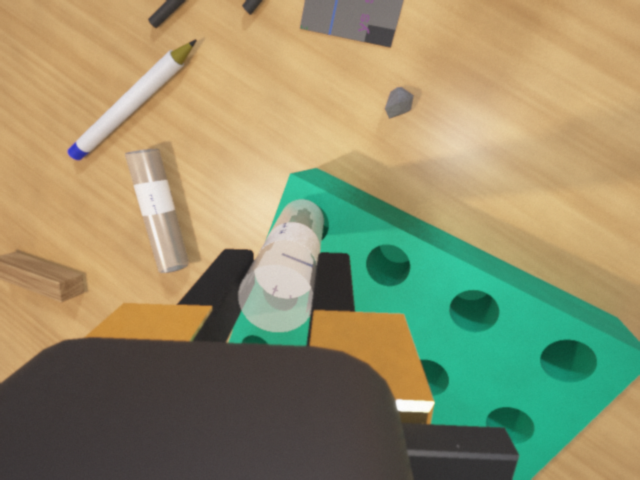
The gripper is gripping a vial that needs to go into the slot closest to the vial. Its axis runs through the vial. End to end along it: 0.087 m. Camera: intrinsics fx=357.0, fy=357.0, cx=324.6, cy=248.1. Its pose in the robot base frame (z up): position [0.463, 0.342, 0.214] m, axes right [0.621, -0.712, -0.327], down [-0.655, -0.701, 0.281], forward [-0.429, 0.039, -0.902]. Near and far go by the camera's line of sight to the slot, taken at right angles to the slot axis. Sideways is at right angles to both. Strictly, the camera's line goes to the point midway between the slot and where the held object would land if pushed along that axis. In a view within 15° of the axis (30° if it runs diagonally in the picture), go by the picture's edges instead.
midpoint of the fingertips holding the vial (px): (286, 268)

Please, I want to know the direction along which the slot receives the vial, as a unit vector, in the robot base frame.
[0.00, 0.00, -1.00]
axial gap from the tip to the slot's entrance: 5 mm
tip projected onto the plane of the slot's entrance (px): (306, 218)

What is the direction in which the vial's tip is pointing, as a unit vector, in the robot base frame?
[-0.16, 0.26, -0.95]
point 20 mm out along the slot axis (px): (293, 232)

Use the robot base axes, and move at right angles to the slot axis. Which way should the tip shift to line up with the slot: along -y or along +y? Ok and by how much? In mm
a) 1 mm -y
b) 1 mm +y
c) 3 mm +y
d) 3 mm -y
d
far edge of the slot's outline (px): (292, 233)
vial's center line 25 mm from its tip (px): (297, 234)

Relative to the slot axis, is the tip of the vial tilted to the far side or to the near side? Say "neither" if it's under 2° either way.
far side

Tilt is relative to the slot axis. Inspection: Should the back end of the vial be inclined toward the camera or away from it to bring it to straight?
The back end should be inclined 14° away from the camera.
